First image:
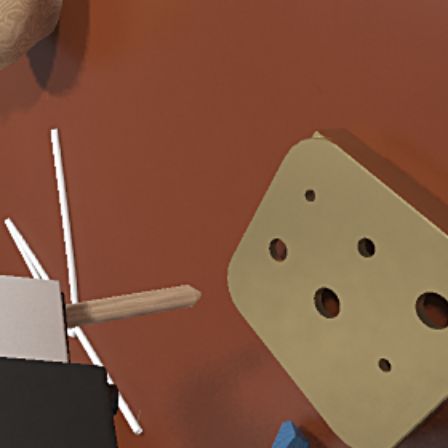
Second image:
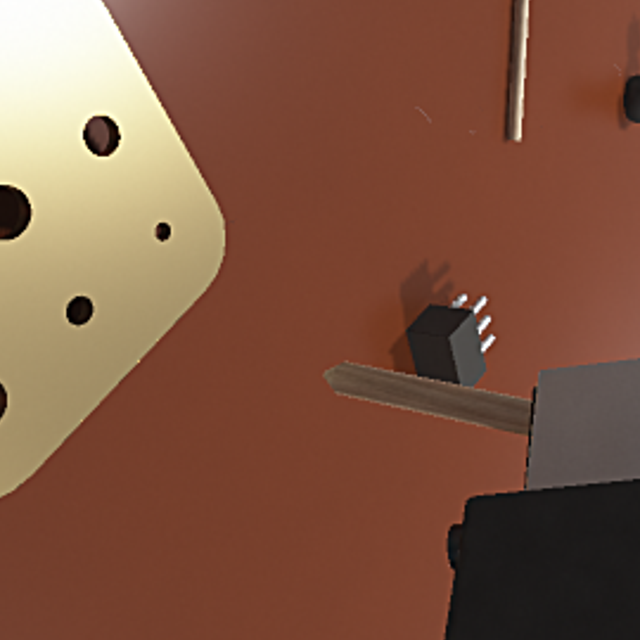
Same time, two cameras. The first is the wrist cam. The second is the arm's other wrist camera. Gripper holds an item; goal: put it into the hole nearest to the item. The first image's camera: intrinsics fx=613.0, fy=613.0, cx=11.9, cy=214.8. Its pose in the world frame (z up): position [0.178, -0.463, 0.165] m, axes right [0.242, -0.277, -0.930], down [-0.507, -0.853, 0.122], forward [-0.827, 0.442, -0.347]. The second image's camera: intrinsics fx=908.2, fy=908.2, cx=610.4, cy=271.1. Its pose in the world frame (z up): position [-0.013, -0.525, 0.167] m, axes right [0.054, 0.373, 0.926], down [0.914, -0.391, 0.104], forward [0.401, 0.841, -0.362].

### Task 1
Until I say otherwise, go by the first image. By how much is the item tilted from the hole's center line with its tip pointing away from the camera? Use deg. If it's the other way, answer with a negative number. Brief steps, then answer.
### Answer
If it were straight, the item would be seen about 54° from end-on
It's seen about 52° from end-on
Its tail end leans 54 - 52 = 2° closer to the camera, so its tip points farther from the camera
So: 2
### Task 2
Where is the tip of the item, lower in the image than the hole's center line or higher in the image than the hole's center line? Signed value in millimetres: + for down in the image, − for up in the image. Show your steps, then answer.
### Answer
Tip at (199, 294), hole at (366, 247)
Gap along the axis ≈ 59.4 mm
Pushed straight in, it lands at (378, 258)
Its miss has a component of 12.4 px down in the image
Scale that way ≈ 3.69 px/mm
Offset = 12.4 / 3.69 = 3.4 mm
So: 3.4
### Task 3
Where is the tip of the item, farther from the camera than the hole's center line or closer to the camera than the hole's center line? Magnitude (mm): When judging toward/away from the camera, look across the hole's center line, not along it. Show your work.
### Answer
The first image: tip at (199, 294), hole at (366, 247)
The second image: tip at (326, 374), hole at (79, 310)
Let g be the gap along the axis, d the offset away from the first image's camera, and s the offset downward in the first image
s ≈ 3.4 mm
In the first image it looks 36.6 mm out along the axis: 0.65 g + 0.76 d - 0.01 s = 36.6
In the second image it looks 3.5 mm across the axis (down is positive): -0.96 d + 0.28 s = 3.5
Solving: g = 59.5 mm, d = -2.7 mm
So: Closer, 2.7 mm
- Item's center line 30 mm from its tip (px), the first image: (90, 312)
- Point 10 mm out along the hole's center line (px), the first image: (339, 253)
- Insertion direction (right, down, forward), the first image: [0.93, -0.12, 0.35]
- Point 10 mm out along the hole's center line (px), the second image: (118, 317)
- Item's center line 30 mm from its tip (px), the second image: (493, 410)
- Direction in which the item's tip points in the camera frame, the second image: [-0.93, -0.14, 0.33]
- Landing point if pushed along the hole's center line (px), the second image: (63, 327)
